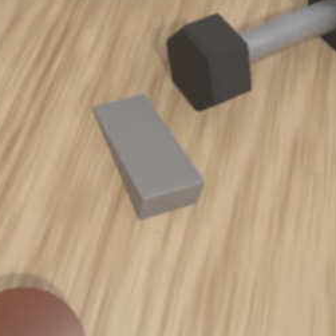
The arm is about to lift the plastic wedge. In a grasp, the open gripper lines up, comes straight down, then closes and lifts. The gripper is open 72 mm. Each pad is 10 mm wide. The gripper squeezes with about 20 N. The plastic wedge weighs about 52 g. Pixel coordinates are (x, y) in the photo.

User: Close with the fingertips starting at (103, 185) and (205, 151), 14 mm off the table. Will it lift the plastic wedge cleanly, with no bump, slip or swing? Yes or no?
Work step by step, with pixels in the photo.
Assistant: Way in: clear.
The fingers overlap it by 9 mm from their tips.
Width at the pads: 40 mm
Once gripped, the pads press on it head-on.
Weight: about 52 g
Center of mass: (150, 161), 9 mm horizontally from the middle of where it's gripped
The pads can hold that.
Answer: Yes
